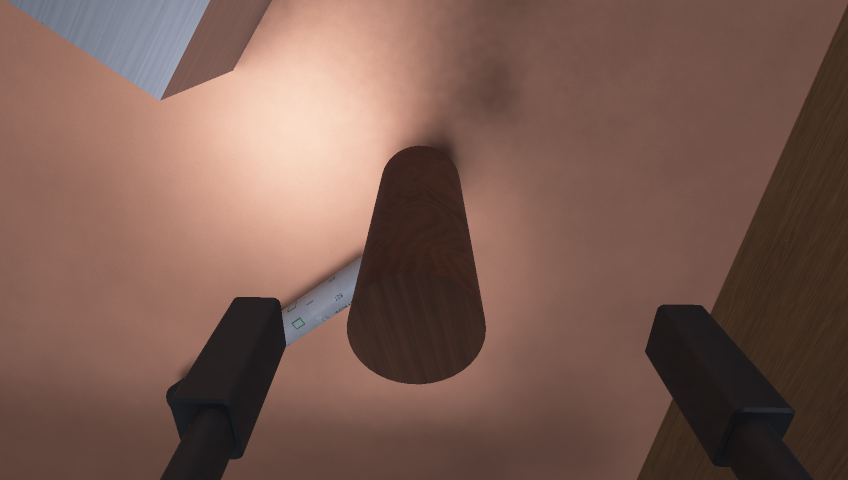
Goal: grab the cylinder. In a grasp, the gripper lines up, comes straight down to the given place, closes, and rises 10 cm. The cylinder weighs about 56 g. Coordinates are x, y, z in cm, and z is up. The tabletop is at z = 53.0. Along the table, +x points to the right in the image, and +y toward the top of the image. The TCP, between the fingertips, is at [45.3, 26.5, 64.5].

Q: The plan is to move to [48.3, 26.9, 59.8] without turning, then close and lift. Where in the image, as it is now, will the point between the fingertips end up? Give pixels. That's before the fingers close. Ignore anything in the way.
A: [557, 213]

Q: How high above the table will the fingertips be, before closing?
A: 6.8 cm

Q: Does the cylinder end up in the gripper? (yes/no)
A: no
